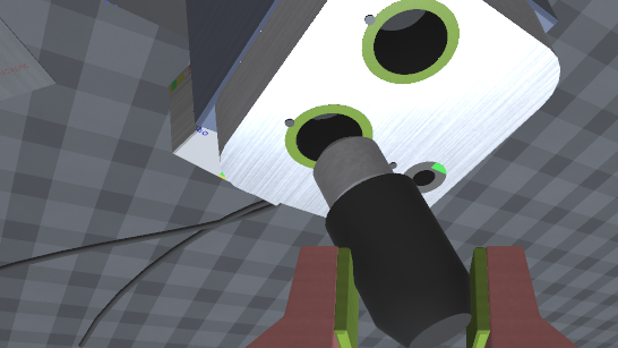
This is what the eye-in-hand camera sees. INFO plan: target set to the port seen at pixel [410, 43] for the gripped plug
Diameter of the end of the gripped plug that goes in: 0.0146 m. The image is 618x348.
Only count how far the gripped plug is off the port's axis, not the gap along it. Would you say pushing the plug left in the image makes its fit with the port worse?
Yes

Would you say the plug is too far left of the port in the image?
Yes

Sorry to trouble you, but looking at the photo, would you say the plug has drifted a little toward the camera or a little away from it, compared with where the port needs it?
away

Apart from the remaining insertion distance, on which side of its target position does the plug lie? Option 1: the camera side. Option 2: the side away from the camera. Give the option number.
2

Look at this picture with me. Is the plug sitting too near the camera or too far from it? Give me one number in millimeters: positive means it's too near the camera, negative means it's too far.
-12.2 mm

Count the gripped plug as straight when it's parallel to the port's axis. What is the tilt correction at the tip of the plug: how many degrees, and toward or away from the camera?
8° away from the camera

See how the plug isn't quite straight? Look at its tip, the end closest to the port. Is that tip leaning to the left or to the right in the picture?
Left

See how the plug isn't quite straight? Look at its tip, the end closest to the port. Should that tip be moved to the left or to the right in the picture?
Right
